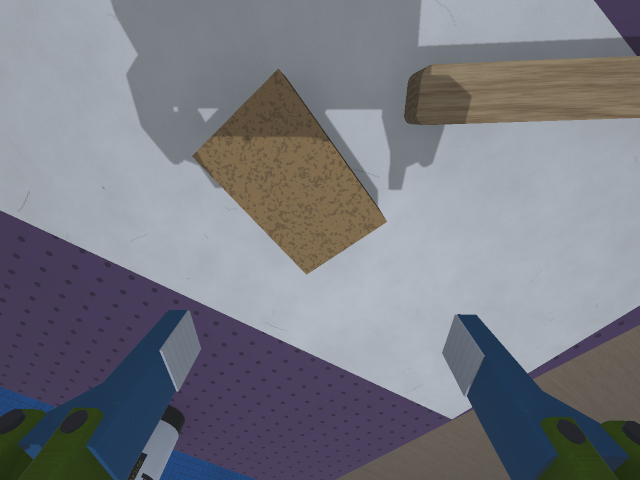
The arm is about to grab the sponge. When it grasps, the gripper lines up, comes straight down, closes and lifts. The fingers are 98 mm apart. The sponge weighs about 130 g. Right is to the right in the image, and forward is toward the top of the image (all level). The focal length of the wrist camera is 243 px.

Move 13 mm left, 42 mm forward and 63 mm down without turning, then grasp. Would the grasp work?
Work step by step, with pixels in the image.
Open fingertips: [208, 183] and [389, 185]
Their height above the table: 30 mm
Way in: clear.
Between the pads: nothing. They close 3 mm short of it.
Answer: No.
